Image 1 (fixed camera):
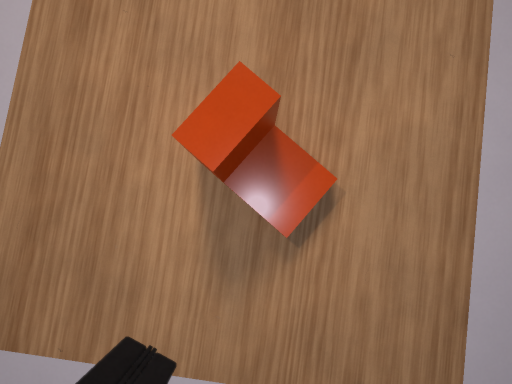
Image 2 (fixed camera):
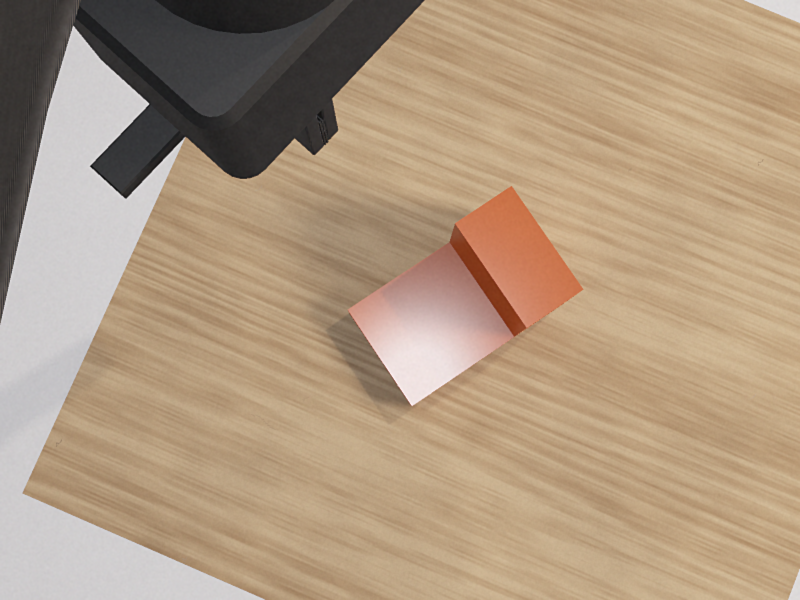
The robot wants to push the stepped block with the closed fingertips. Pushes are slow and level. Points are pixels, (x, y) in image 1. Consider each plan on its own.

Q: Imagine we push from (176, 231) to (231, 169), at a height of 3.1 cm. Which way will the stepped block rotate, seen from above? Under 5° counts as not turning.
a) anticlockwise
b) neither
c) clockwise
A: b

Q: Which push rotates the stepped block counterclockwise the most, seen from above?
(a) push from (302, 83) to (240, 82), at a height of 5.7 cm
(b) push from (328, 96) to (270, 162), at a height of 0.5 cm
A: (a)
